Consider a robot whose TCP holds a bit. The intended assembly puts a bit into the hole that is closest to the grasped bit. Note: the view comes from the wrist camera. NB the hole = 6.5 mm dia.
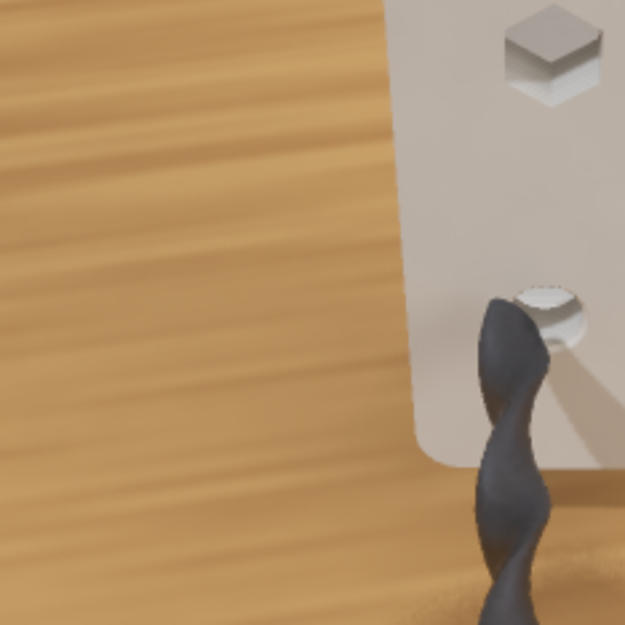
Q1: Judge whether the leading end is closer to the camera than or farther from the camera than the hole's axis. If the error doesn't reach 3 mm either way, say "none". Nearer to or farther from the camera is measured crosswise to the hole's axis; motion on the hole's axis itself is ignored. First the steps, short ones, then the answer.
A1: Leading end at (514, 321), hole at (545, 320)
Gap along the axis ≈ 2.2 mm
Pushed straight in, it lands at (514, 301)
Its miss has a component of 19.3 px closer to the camera
Scale that way ≈ 9.25 px/mm
Offset = 19.3 / 9.25 = 2.1 mm
Final answer: none
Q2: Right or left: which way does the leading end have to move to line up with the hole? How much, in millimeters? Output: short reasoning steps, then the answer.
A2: Leading end at (514, 321), hole at (545, 320)
Gap along the axis ≈ 2.2 mm
Pushed straight in, it lands at (514, 301)
Its miss has a component of 31.0 px left
Scale that way ≈ 11.83 px/mm
Offset = 31.0 / 11.83 = 2.6 mm
Final answer: right, 2.6 mm
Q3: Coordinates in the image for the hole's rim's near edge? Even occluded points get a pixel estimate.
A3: (545, 290)
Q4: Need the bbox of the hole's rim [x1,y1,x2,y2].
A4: [507, 290, 583, 349]
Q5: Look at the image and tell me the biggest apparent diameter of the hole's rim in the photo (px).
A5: 76 px
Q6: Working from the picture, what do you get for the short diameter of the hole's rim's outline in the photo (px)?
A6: 59 px
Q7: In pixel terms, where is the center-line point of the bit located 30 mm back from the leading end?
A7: (512, 615)
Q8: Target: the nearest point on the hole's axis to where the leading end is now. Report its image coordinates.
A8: (545, 340)
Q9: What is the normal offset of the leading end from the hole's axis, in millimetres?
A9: 3.4 mm
